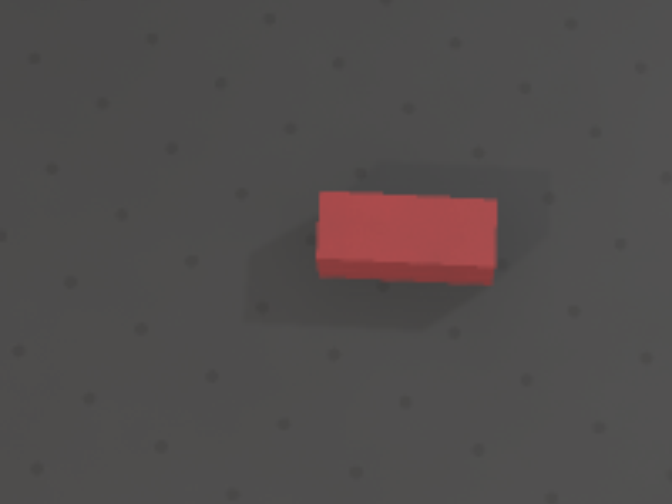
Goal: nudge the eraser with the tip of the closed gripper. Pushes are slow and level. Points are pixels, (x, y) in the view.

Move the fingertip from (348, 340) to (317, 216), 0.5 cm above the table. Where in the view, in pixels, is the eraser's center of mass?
(407, 238)

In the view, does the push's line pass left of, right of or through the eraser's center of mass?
Left of it

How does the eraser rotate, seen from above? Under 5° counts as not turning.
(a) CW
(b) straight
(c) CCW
a
